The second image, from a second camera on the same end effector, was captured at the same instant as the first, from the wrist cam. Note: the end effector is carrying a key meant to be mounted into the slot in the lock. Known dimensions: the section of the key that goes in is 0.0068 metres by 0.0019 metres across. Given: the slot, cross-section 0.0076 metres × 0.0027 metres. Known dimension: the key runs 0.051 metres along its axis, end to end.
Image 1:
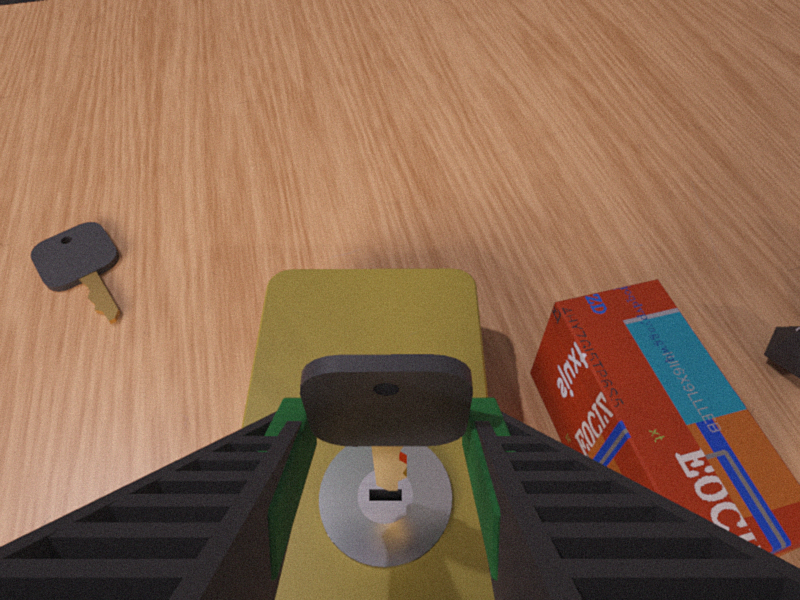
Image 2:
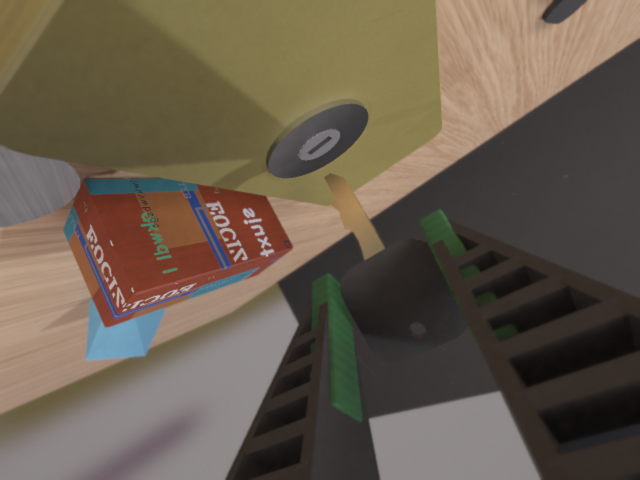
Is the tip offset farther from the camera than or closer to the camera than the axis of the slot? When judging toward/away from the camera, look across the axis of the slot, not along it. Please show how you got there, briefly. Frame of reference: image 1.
Image 1: tip at (392, 485), slot at (385, 495)
Image 2: tip at (328, 175), slot at (319, 145)
Let g be the gap along the axis, d the offset away from image 1's camera, and s the offset to the right in image 1
s ≈ 1.8 mm
In image 1 it looks 1.7 mm out along the axis: 0.31 g + 0.95 d - 0.02 s = 1.7
In image 2 it looks 7.8 mm out along the axis: 0.91 g + 0.39 d + 0.12 s = 7.8
Solving: g = 8.8 mm, d = -1.0 mm
Answer: closer
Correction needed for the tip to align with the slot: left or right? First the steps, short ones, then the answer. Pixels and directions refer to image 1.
Tip at (392, 485), slot at (385, 495)
Gap along the axis ≈ 8.7 mm
Pushed straight in, it lands at (393, 498)
Its miss has a component of 7.8 px right
Scale that way ≈ 4.35 px/mm
Offset = 7.8 / 4.35 = 1.8 mm
Answer: left
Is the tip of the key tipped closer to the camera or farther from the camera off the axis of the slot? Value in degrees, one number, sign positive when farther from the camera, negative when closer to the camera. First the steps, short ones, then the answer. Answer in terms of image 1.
Tip at (392, 485)
50 mm back along its center line: (385, 367)
If it were straight, that would be at (387, 370)
The difference has a component of 3.0 px farther from the camera
At about 5.9 px/mm, that's 3.0 / 5.9 = 0.5 mm
Its back end leans asin(0.5 / 50) = 1° that way, so its tip points closer to the camera
Answer: -1
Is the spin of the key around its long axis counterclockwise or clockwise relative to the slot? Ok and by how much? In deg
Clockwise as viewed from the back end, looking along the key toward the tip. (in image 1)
0°
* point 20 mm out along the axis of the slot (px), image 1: (382, 462)
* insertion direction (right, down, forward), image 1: [0.01, 0.60, 0.80]
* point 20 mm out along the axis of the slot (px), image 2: (355, 207)
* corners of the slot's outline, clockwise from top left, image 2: (306, 152), (328, 135), (332, 138), (310, 154)
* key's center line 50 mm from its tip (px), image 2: (426, 343)
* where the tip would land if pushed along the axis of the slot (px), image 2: (312, 148)
